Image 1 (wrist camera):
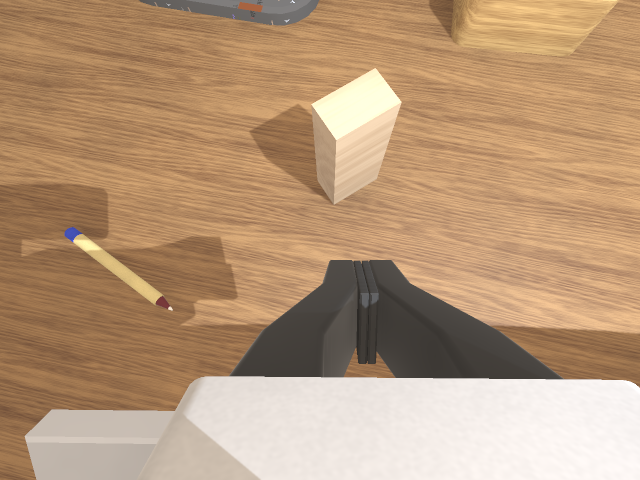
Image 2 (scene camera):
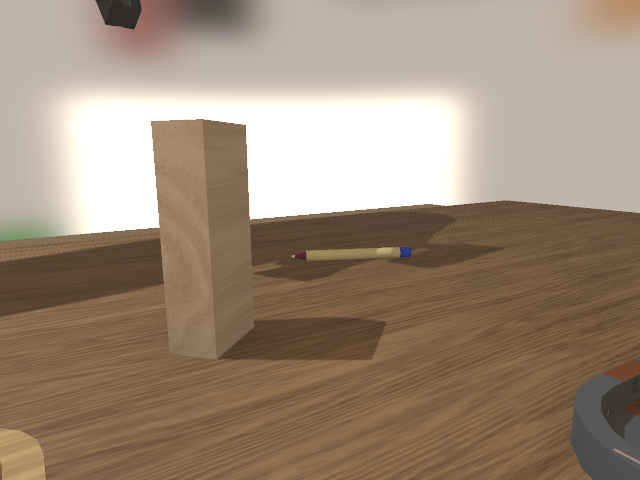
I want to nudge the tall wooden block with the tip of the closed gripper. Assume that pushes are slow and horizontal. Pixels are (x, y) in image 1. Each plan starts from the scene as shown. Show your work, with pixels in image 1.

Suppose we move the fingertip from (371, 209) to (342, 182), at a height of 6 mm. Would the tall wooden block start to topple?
Center of mass: (350, 149)
The push is 6 mm up, and the edge of the base is 14 mm past the center of mass.
Tipping takes table friction over about 2.3, and most tables have less.
Answer: No

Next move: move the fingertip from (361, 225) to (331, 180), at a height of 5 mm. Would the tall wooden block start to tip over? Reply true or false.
Center of mass: (350, 149)
The push is 5 mm up, and the edge of the base is 16 mm past the center of mass.
Tipping takes table friction over about 3.2, and most tables have less.
Answer: false

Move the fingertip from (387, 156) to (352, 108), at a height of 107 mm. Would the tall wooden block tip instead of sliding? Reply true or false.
Center of mass: (350, 149)
The push is 107 mm up, and the edge of the base is 14 mm past the center of mass.
Tipping takes table friction over about 0.1, and most tables have more.
Answer: true

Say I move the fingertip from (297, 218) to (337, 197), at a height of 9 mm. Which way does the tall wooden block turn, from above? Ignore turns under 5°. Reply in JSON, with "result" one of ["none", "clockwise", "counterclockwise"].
Center of mass: (350, 149)
Looking along the push, its line passes 13 mm right of the center of mass.
Pushing on the right turns it counterclockwise.
Answer: {"result": "counterclockwise"}

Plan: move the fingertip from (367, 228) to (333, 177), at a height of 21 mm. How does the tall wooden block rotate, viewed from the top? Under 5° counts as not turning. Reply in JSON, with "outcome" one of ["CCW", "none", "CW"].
Center of mass: (350, 149)
Looking along the push, its line passes 14 mm left of the center of mass.
Pushing on the left turns it clockwise.
Answer: {"outcome": "CW"}
